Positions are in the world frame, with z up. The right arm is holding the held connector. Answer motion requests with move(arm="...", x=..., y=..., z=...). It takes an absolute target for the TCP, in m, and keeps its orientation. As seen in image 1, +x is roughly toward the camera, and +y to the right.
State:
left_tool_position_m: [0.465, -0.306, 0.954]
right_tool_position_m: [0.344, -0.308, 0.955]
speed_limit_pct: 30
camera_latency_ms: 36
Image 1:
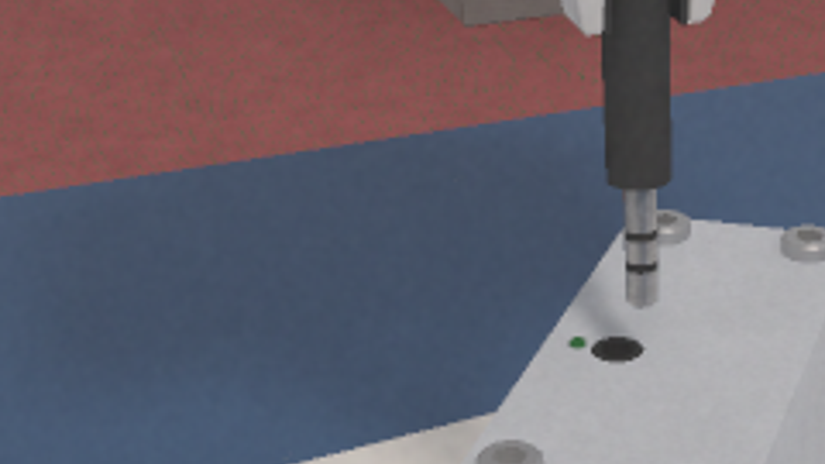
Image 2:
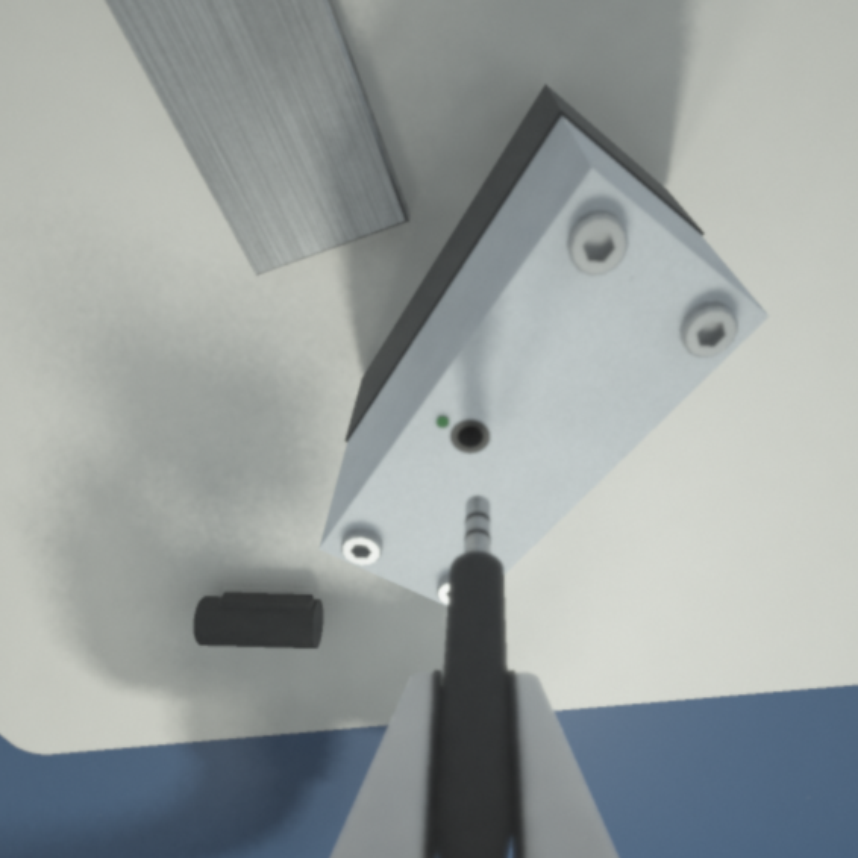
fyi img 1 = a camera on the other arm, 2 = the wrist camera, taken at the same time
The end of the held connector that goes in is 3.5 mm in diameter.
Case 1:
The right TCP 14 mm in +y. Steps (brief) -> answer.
Now at [0.344, -0.308, 0.955]
Move by [0.000, 0.014, 0.000]
x: 0.344 + 0.000 = 0.344
y: -0.308 + 0.014 = -0.294
z: 0.955 + 0.000 = 0.955
So: move(arm="right", x=0.344, y=-0.294, z=0.955)
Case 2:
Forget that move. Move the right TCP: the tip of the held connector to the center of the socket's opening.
move(arm="right", x=0.339, y=-0.311, z=0.947)
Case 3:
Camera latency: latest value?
36 ms
